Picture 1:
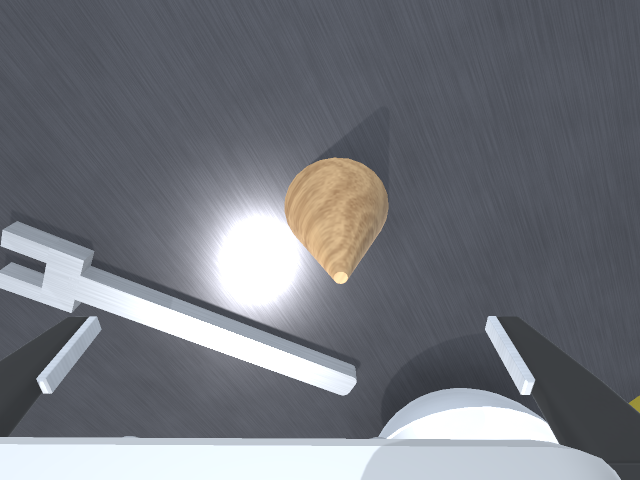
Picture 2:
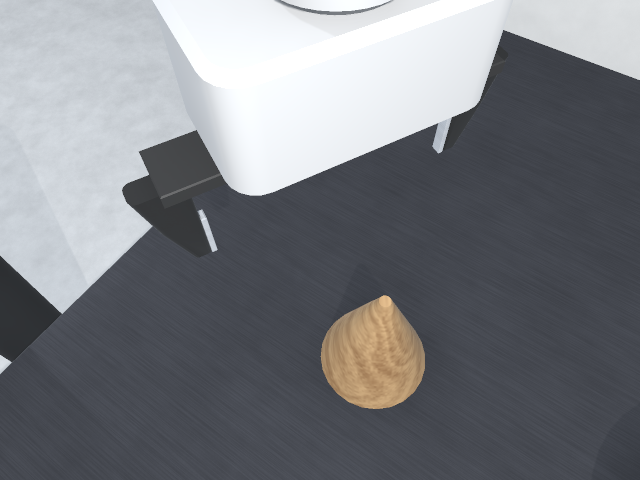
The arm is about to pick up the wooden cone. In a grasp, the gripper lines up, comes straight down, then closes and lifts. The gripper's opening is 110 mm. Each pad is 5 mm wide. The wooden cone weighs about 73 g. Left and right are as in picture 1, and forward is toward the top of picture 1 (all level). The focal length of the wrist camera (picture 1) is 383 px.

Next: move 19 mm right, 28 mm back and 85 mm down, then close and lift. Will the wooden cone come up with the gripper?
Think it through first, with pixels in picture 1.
Open fingertips: (236, 258) and (450, 257)
Their height above the table: 70 mm
Way in: clear.
The fingers overlap it by 16 mm from their tips.
Width at the pads: 18 mm
Once gripped, the pads press on it about 20° from head-on.
Weight: about 73 g
Center of mass: (337, 223), 2 mm horizontally from the middle of where it's gripped
The pads can hold that.
Answer: Yes

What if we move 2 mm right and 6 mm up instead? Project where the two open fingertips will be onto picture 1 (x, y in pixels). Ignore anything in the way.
(95, 336) and (500, 336)

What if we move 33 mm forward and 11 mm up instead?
(35, 235) and (535, 233)

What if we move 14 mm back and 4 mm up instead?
(105, 368) and (481, 369)

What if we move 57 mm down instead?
(171, 233) and (434, 232)

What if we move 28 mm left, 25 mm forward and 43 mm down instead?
(68, 186) and (375, 185)

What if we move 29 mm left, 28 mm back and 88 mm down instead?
(146, 255) and (356, 254)

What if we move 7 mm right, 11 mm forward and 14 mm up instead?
(88, 322) and (548, 321)

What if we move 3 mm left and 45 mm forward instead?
(38, 170) and (513, 167)
